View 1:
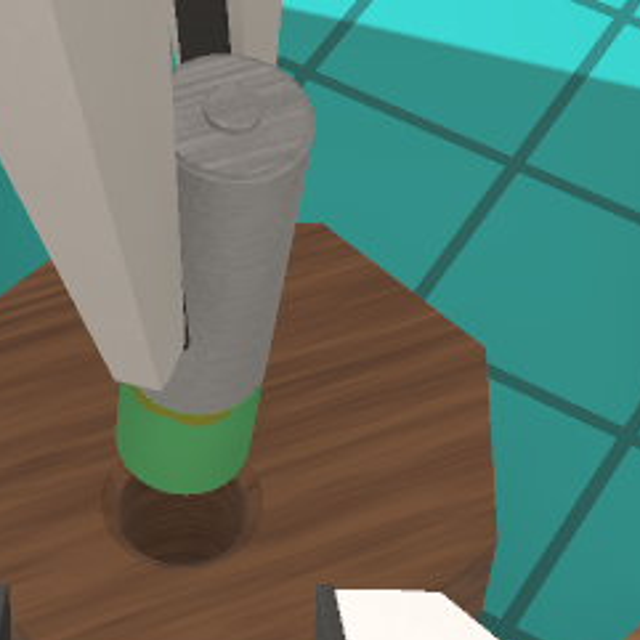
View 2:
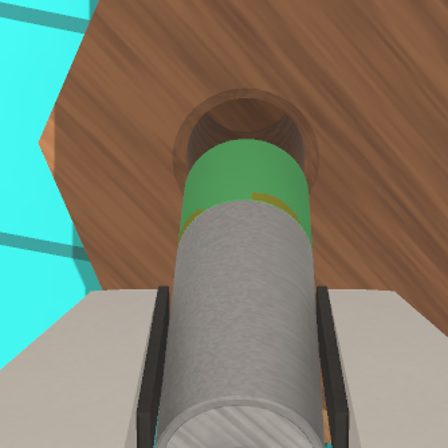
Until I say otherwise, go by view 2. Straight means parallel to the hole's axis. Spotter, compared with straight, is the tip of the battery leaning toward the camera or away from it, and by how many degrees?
Toward the camera, 6°
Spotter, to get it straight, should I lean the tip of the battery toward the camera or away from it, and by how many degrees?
Away from the camera, 6°
